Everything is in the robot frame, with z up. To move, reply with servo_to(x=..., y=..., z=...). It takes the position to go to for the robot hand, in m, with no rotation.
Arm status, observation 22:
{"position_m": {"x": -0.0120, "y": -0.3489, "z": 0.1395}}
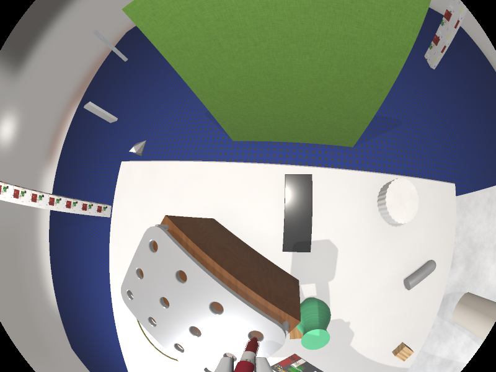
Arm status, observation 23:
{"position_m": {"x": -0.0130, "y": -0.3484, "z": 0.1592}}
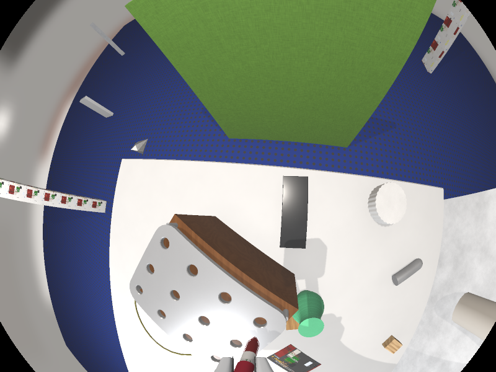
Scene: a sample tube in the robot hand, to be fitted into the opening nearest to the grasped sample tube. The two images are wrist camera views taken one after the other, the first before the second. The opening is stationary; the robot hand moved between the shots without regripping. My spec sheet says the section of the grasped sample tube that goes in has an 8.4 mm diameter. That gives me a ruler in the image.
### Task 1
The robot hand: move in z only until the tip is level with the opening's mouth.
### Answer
servo_to(x=-0.0130, y=-0.3484, z=0.1380)
